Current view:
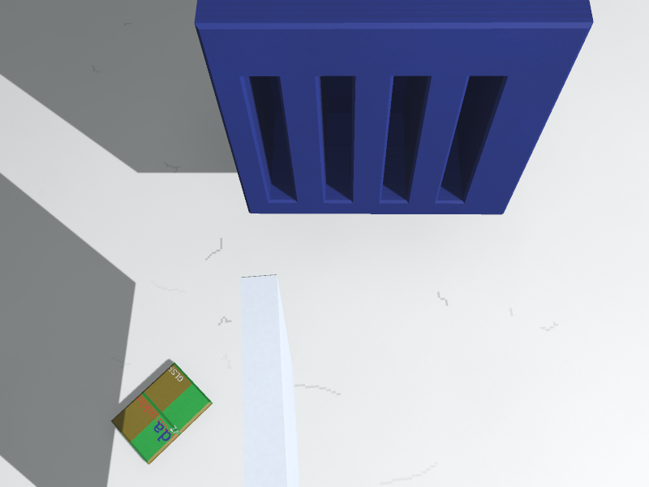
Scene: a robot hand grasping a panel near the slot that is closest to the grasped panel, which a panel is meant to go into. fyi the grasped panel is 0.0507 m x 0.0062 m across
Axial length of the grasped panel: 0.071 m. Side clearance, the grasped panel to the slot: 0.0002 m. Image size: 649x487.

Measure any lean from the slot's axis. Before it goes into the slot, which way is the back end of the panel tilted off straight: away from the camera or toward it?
The back end is tilted 5.0° toward the camera.
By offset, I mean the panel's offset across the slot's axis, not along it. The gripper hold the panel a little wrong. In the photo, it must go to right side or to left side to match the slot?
Left side
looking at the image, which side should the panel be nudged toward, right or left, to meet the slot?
left
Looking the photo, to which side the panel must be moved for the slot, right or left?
Left
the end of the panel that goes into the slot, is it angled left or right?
left
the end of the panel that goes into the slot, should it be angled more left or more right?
right
